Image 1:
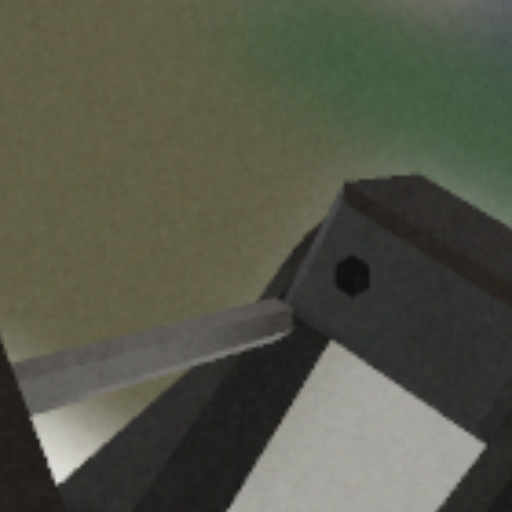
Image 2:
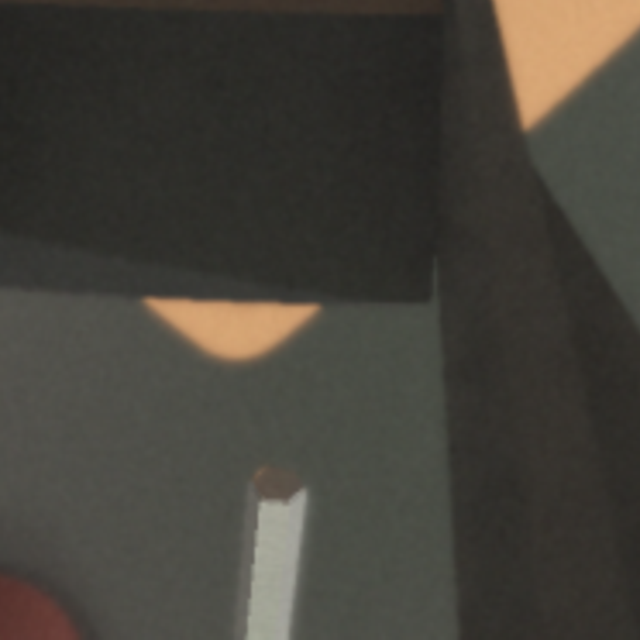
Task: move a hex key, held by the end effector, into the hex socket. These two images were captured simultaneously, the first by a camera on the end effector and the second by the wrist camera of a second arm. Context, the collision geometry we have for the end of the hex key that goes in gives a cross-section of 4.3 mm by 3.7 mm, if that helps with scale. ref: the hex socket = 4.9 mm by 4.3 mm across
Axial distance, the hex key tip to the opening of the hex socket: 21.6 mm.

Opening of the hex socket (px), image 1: [352, 276]
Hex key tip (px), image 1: [276, 318]
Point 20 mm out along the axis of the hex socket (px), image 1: [261, 295]
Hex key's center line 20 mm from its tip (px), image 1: [185, 344]
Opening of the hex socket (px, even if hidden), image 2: [324, 246]
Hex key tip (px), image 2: [277, 483]
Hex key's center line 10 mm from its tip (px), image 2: [268, 567]
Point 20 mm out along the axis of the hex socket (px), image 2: [323, 465]
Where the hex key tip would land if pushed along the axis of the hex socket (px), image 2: [273, 248]
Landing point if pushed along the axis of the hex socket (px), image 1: [374, 294]
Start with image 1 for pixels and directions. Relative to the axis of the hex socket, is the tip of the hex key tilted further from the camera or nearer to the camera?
Further
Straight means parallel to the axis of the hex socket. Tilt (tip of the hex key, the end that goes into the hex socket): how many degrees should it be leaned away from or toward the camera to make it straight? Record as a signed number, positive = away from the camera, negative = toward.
-6°
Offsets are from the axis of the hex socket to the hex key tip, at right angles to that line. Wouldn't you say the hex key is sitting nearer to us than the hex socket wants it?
Yes
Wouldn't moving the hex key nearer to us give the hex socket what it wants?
No
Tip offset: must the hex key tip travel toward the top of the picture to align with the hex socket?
Yes
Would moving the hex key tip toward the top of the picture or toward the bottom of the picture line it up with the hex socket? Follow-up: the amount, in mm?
Up, 3 mm
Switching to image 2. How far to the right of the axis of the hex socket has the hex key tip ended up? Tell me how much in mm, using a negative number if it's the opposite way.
-3
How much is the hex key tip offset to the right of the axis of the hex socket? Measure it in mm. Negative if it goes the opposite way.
-3
